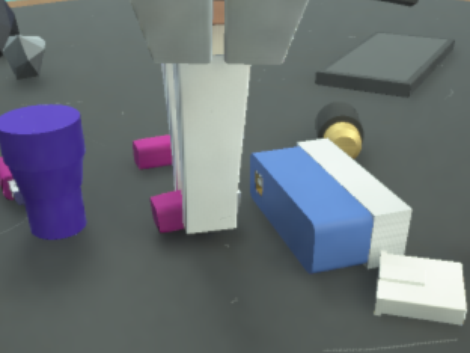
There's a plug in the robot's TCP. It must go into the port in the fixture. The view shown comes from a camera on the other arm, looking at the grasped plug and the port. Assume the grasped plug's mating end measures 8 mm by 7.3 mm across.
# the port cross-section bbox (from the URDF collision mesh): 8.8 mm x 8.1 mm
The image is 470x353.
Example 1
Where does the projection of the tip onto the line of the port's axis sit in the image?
(232, 188)
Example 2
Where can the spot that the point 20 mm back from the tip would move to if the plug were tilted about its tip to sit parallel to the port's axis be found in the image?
(191, 202)
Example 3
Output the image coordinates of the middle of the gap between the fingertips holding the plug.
(204, 210)
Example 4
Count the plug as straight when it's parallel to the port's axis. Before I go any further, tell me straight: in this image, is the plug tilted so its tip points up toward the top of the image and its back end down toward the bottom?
Yes
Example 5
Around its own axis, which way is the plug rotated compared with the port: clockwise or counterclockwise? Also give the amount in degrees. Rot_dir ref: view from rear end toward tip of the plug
Can't tell exactly from this view: somewhere between 10° clockwise and 27° counterclockwise. I'd look again from closer, or from another side.
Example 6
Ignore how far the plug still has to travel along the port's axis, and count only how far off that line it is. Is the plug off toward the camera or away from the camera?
toward the camera
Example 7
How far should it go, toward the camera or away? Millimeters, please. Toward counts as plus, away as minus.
-8 mm
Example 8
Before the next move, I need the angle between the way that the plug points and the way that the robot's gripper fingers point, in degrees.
94°
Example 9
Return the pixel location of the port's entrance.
(258, 183)
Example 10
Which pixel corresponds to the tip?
(238, 195)
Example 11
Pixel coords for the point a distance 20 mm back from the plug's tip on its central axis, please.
(192, 206)
